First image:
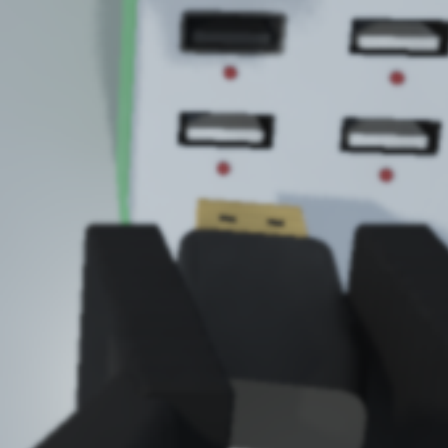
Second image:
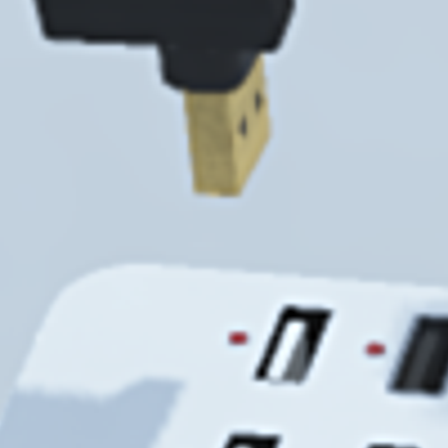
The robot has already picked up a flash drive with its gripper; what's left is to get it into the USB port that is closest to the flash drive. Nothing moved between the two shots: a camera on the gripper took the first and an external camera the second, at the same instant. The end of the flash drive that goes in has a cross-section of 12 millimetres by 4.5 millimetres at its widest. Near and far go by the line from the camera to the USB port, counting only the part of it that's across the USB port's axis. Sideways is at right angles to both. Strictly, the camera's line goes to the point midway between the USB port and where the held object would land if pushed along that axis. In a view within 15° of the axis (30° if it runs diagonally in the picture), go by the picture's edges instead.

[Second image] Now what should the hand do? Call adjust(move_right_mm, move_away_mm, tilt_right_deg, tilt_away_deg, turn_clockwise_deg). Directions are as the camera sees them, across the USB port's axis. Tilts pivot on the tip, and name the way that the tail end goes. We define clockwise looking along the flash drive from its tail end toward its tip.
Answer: adjust(3.7, -0.7, 0, -4, -1)
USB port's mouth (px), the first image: (225, 130)
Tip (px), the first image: (247, 218)
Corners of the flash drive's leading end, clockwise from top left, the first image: (196, 196), (301, 205), (298, 240), (193, 231)
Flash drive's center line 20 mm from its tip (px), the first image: (258, 298)
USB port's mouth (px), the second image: (293, 344)
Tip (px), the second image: (233, 165)
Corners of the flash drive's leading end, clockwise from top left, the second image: (226, 132), (272, 135), (239, 199), (193, 196)
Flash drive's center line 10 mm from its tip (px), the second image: (222, 72)
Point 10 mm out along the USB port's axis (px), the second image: (283, 258)
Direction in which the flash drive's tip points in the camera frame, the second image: [0.01, 0.78, 0.63]
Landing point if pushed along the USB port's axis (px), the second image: (254, 343)
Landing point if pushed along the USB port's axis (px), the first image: (227, 156)

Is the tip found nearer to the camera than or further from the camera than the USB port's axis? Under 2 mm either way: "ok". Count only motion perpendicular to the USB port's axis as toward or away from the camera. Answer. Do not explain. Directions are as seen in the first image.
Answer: Further

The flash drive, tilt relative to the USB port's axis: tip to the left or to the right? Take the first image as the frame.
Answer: Right
